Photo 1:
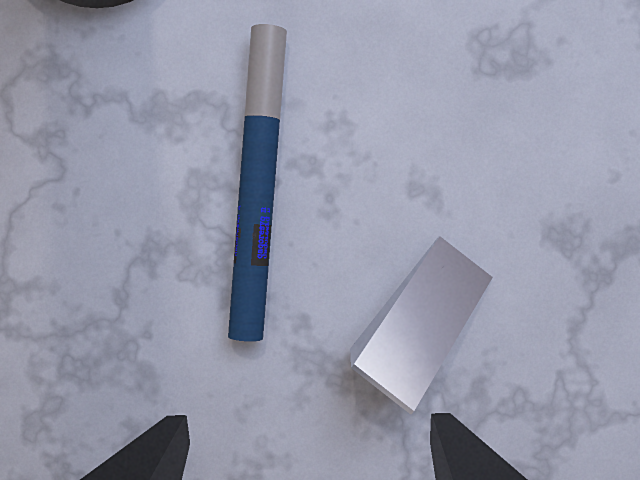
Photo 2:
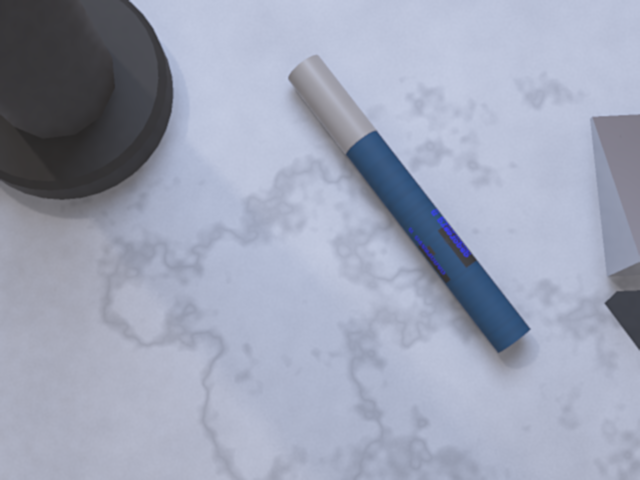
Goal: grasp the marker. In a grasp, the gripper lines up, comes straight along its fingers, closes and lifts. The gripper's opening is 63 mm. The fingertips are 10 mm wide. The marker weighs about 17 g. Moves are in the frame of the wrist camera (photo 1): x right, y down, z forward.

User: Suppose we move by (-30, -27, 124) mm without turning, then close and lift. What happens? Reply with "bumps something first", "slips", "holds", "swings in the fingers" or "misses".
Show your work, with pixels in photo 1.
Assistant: Open fingertips: (179, 288) and (316, 286)
Their height above the table: 7 mm
Way in: clear.
The fingers overlap it by 11 mm from their tips.
Width at the pads: 16 mm
Once gripped, the pads press on it about 5° from head-on.
Weight: about 17 g
Center of mass: (257, 184)
The pads can hold that.
Answer: holds
